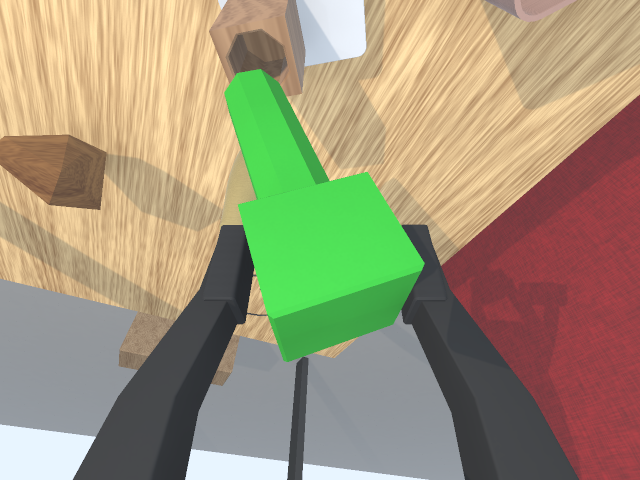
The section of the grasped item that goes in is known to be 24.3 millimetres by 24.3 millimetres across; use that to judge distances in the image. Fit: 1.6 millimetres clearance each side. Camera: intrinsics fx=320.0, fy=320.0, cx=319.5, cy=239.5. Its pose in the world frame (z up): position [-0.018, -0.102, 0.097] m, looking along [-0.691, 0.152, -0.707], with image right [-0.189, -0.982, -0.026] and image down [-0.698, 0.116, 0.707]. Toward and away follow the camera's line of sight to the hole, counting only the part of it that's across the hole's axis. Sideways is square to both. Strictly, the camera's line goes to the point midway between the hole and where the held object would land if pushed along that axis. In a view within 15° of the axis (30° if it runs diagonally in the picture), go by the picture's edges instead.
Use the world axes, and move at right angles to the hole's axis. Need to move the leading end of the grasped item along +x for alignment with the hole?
Yes

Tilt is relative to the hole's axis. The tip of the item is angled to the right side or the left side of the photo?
It is angled to the left side.

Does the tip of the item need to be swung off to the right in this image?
Yes.

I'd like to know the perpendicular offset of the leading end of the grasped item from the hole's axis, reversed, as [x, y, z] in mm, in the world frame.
[3.4, -0.1, 0.4]

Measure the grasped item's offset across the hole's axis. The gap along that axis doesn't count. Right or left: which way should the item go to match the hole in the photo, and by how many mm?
Left, 1.9 mm

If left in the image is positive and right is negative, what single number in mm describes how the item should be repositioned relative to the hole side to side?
+1.9 mm

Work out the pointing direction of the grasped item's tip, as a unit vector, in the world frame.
[0.23, 0.32, -0.92]

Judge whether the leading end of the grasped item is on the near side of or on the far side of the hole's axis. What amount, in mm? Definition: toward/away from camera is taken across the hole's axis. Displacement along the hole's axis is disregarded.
Far side, 2.9 mm

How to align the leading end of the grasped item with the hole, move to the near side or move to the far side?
Near side

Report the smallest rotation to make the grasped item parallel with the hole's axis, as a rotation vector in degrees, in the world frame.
[-19, 7, -2]
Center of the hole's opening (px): (258, 64)
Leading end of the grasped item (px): (253, 98)
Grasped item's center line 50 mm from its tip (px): (284, 172)
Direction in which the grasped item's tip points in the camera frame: [-0.33, -0.77, 0.54]
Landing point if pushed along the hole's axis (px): (261, 71)
